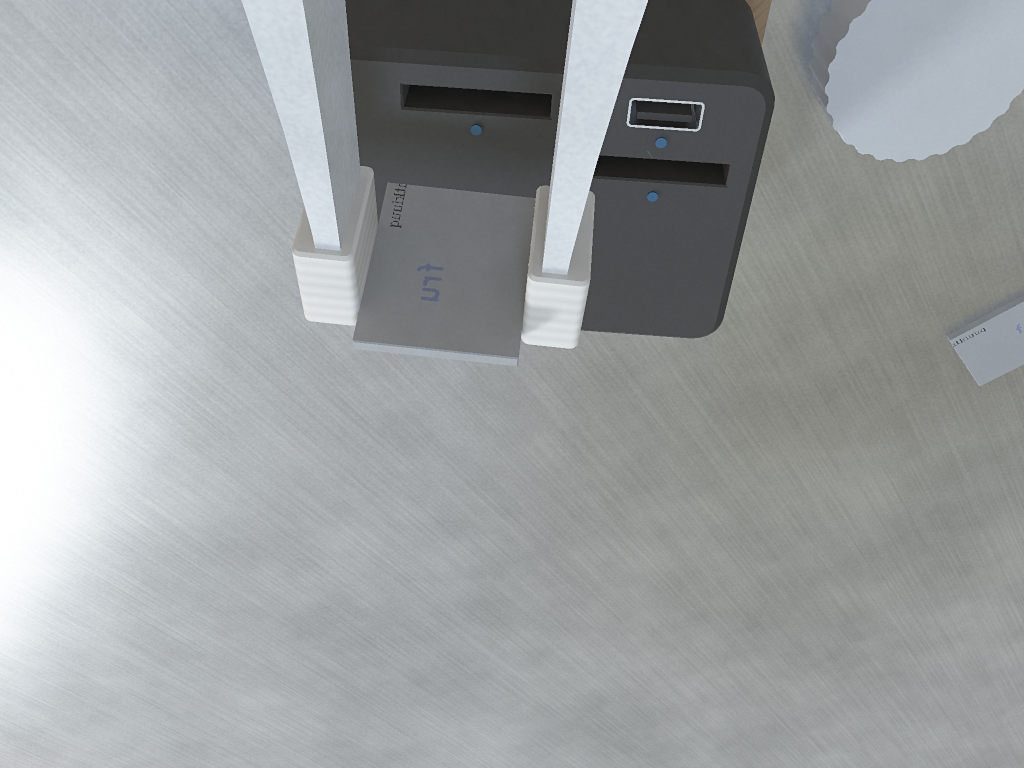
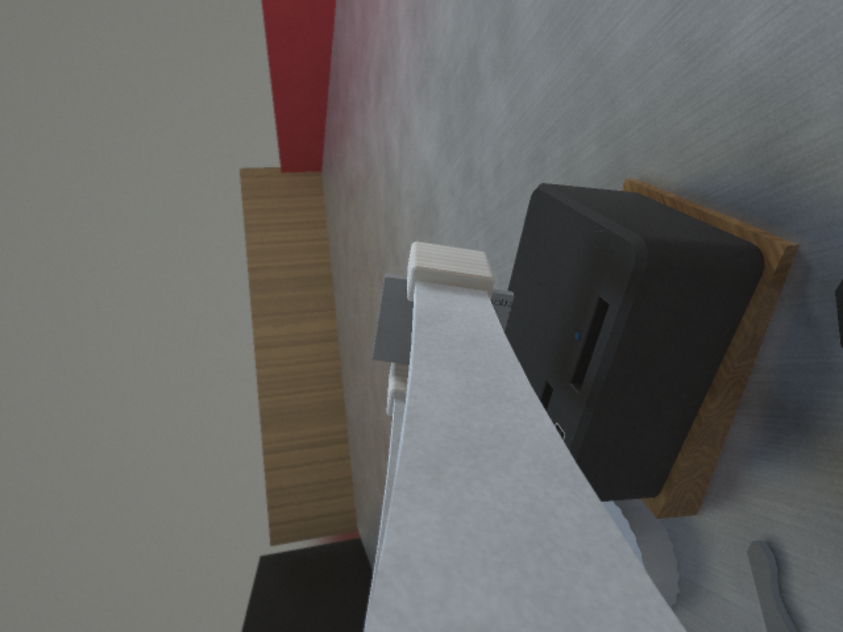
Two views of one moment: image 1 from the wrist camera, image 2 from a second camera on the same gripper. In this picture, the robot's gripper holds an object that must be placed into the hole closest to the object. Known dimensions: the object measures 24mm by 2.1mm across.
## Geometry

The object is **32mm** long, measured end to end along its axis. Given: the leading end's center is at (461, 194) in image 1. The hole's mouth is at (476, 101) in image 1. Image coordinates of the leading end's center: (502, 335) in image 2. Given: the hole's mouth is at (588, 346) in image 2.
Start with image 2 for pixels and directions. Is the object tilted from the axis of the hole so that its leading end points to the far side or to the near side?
Near side

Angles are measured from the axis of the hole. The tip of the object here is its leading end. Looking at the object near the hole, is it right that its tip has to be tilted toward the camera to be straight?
No

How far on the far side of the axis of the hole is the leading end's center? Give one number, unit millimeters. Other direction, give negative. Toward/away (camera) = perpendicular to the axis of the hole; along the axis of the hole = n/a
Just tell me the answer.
3.9

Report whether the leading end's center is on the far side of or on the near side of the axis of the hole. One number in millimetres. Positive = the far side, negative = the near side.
3.9

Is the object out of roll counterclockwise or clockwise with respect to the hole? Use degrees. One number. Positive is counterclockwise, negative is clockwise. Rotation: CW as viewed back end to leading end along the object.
-2

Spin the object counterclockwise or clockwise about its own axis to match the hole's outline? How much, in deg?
2° counterclockwise

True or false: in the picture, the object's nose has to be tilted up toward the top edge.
True

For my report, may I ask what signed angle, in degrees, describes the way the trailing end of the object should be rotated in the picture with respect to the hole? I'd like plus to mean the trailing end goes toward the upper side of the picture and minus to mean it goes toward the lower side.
-7°
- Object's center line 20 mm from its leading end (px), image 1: (446, 289)
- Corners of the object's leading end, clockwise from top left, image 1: (387, 181), (535, 197), (534, 206), (388, 190)
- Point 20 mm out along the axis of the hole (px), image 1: (464, 160)
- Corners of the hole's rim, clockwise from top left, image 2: (598, 297), (608, 304), (578, 392), (570, 383)
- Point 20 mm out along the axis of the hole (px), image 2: (518, 345)
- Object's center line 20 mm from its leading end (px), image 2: (425, 324)
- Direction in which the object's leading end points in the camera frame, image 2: [0.99, 0.14, 0.07]
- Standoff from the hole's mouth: 22.5 mm
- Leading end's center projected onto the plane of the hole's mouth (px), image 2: (579, 336)
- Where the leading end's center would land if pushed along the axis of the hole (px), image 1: (474, 125)
